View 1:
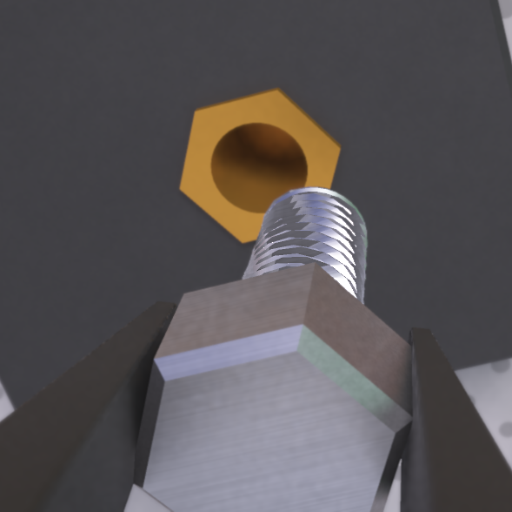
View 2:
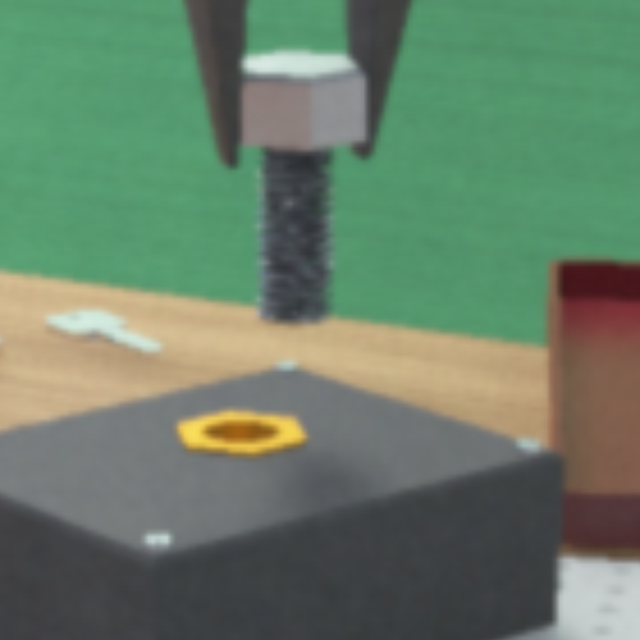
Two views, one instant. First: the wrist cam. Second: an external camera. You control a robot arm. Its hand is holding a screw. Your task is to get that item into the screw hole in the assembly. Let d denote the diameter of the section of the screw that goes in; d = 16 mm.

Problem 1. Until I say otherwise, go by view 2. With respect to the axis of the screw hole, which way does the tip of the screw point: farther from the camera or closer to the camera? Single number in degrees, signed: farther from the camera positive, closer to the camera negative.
0
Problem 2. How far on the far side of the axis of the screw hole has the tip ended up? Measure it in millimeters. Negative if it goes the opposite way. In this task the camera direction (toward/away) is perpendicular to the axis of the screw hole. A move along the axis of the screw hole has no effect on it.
4
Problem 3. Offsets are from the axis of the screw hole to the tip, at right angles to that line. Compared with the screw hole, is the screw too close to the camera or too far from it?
Too far
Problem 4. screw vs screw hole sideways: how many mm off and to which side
11 mm, right
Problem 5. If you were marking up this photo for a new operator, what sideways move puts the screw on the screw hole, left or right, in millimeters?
Left, 11 mm
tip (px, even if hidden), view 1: (315, 233)
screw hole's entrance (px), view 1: (259, 169)
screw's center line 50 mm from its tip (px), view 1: (268, 453)
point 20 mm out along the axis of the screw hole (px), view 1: (239, 216)
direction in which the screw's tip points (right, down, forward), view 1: [0.00, -0.37, 0.93]
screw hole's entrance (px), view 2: (241, 431)
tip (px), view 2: (294, 316)
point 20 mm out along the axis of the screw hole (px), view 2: (241, 337)
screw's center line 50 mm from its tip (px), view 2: (297, 69)
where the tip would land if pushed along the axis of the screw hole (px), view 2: (293, 426)
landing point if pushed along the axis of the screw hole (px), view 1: (327, 176)
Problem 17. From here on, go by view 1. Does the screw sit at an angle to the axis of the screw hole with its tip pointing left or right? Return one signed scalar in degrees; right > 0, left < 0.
0
